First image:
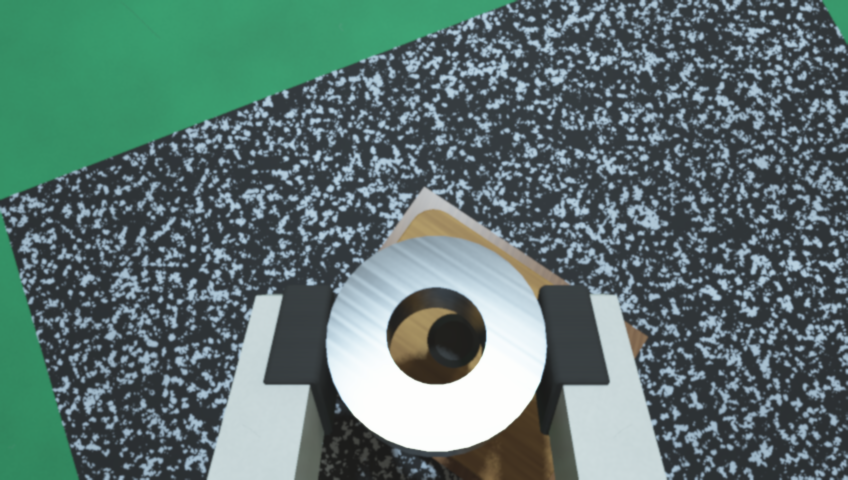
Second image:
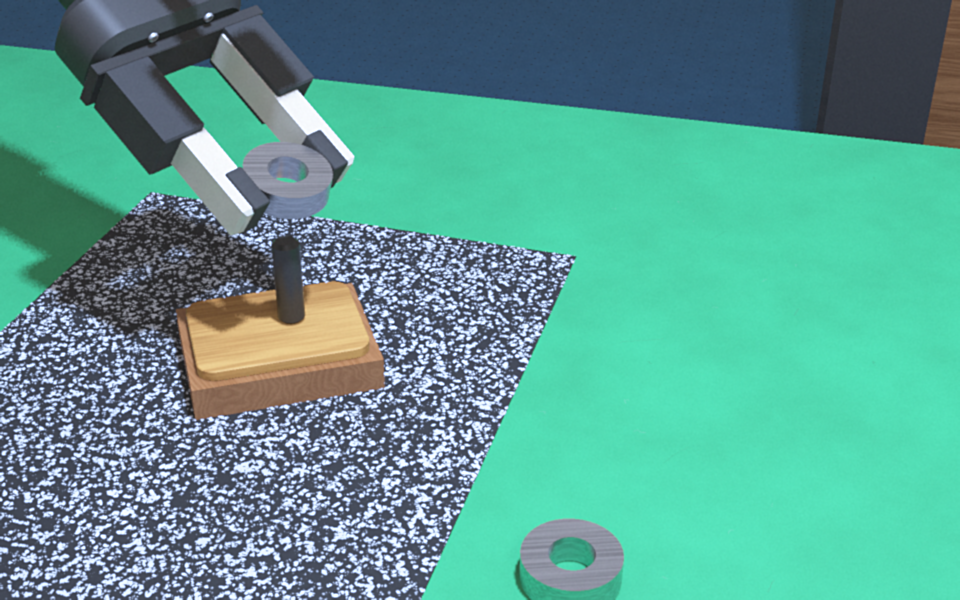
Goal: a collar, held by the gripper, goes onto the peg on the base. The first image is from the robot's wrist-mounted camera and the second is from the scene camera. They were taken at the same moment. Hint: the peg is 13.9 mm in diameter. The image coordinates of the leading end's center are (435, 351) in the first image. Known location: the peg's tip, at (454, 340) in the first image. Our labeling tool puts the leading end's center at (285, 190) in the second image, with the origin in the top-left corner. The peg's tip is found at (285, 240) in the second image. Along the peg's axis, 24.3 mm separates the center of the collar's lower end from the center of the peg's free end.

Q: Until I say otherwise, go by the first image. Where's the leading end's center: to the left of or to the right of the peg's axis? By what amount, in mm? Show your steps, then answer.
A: Leading end at (435, 351), peg at (454, 340)
Gap along the axis ≈ 24.3 mm
Pushed straight on, it lands at (435, 350)
Its miss has a component of 18.3 px left
Scale that way ≈ 3.94 px/mm
Offset = 18.3 / 3.94 = 4.6 mm
=> 4.6 mm left

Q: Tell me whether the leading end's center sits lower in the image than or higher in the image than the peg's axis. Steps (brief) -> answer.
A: Leading end at (435, 351), peg at (454, 340)
Gap along the axis ≈ 24.3 mm
Pushed straight on, it lands at (435, 350)
Its miss has a component of 9.8 px toward the bottom of the picture
Scale that way ≈ 4.0 px/mm
Offset = 9.8 / 4.0 = 2.4 mm
=> Lower

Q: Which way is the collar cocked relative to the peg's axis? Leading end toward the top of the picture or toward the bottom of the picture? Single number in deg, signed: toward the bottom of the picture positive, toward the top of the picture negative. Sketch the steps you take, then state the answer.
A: Leading end at (435, 351)
10 mm back along its center line: (436, 339)
If it were straight, that would be at (435, 352)
The difference has a component of 13.7 px toward the top of the picture
At about 5.17 px/mm, that's 13.7 / 5.17 = 2.6 mm
Its tail end leans asin(2.6 / 10) = 15° that way, so its leading end points toward the bottom of the picture
=> 15
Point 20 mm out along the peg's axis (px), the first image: (456, 340)
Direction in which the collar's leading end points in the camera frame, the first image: [0.00, 0.43, 0.90]
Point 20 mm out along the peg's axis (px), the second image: (282, 203)
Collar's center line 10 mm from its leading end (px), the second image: (287, 174)
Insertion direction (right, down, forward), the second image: [-0.01, 0.85, 0.53]
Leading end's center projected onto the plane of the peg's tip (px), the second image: (288, 235)

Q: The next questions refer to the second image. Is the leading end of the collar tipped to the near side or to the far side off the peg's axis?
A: Far side

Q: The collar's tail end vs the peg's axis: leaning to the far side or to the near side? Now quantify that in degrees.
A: 12° to the near side

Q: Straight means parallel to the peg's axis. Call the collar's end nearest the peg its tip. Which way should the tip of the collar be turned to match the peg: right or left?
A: Right

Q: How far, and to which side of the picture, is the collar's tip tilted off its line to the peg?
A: 10° to the left
